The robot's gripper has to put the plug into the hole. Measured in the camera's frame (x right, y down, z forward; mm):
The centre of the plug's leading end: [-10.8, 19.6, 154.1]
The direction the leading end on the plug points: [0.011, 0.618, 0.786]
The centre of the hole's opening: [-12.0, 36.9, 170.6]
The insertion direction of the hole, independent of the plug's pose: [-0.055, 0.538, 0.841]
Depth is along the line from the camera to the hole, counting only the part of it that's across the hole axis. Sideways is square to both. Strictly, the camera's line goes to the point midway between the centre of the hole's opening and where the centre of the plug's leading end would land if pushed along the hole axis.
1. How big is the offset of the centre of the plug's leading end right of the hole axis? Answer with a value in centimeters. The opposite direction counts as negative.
0.01

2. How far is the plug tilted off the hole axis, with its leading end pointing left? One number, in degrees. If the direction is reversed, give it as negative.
-3

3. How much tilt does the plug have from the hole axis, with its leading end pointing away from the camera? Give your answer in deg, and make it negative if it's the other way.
-6

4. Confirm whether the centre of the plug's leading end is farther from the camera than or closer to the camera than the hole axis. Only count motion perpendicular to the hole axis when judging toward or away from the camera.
farther
